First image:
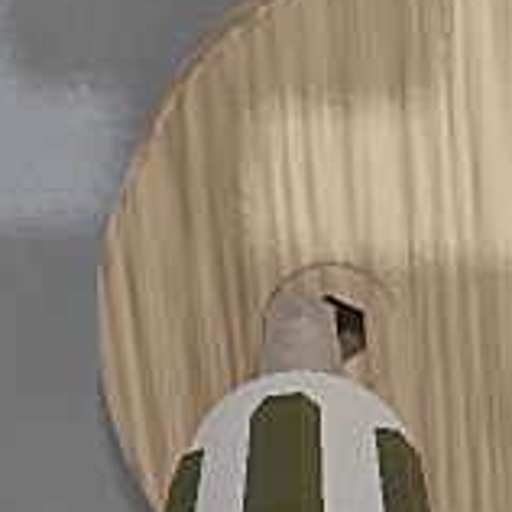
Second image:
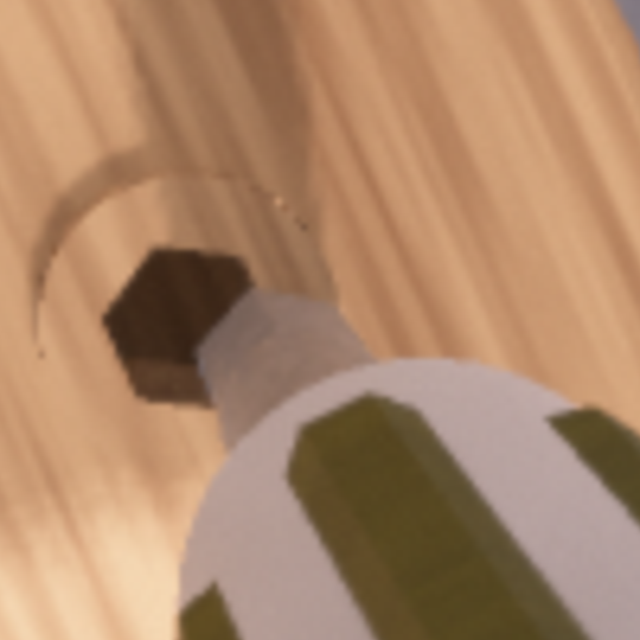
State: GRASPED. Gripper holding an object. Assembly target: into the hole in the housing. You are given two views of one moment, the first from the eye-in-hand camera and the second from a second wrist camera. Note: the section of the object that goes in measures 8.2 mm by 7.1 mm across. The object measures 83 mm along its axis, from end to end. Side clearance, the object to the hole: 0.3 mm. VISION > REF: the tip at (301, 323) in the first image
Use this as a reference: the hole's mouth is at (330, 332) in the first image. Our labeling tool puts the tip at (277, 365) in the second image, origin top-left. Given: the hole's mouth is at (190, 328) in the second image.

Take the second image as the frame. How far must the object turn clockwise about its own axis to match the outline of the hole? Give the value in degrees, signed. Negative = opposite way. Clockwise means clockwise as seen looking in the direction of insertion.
-5
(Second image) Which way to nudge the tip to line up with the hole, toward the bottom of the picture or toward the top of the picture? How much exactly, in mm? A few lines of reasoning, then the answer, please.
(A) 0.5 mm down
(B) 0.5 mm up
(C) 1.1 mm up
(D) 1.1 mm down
Tip at (277, 365), hole at (190, 328)
Gap along the axis ≈ 3.1 mm
Pushed straight in, it lands at (268, 351)
Its miss has a component of 22.8 px toward the bottom of the picture
Scale that way ≈ 20.49 px/mm
Offset = 22.8 / 20.49 = 1.1 mm
Answer: C
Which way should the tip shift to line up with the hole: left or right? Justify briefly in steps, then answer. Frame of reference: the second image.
Tip at (277, 365), hole at (190, 328)
Gap along the axis ≈ 3.1 mm
Pushed straight in, it lands at (268, 351)
Its miss has a component of 78.5 px right
Scale that way ≈ 20.46 px/mm
Offset = 78.5 / 20.46 = 3.8 mm
Answer: left
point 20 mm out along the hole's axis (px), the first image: (336, 408)
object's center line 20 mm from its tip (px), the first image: (301, 394)
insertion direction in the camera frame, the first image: [-0.01, -0.39, 0.92]
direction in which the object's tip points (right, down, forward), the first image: [0.00, -0.36, 0.93]
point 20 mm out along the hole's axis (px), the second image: (239, 425)
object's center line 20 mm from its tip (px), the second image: (347, 478)
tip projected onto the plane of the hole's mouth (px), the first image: (300, 313)
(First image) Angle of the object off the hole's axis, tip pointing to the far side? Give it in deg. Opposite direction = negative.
1
